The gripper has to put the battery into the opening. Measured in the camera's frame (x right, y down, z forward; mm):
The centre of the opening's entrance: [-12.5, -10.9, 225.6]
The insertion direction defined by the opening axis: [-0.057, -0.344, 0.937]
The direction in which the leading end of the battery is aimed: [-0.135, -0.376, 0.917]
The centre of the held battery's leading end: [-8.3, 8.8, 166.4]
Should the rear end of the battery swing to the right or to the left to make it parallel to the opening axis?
left
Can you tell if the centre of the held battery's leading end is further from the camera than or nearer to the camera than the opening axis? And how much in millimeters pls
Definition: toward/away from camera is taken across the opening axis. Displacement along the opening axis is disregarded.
nearer, 2.0 mm
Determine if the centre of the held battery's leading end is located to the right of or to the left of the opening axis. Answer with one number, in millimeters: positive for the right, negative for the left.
0.6
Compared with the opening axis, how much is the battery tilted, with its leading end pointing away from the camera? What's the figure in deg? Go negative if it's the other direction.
-2
